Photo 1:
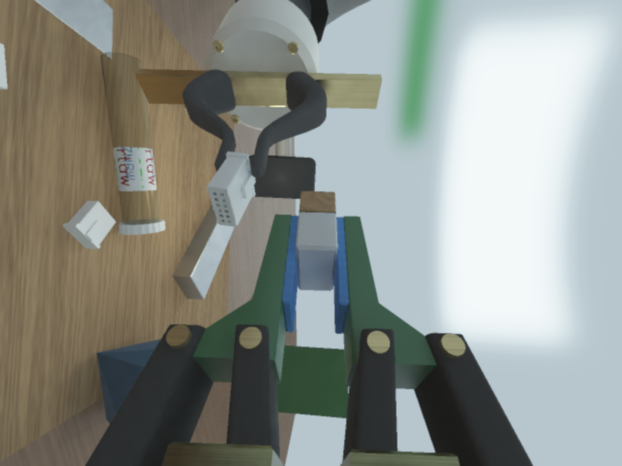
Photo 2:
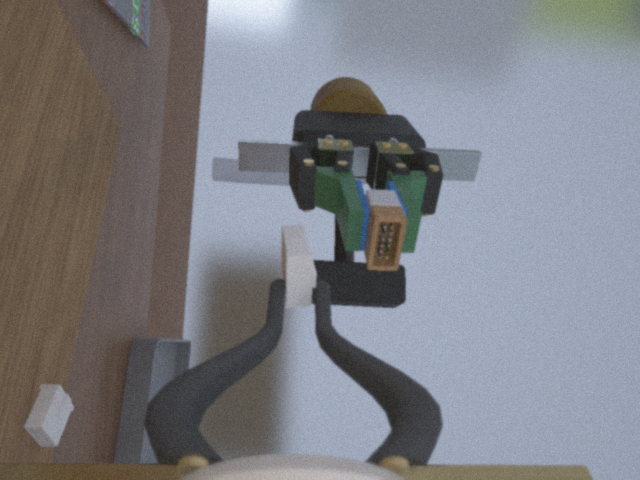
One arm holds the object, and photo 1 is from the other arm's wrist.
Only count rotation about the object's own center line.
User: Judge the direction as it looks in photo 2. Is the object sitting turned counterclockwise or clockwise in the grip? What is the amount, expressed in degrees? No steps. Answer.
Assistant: 0°
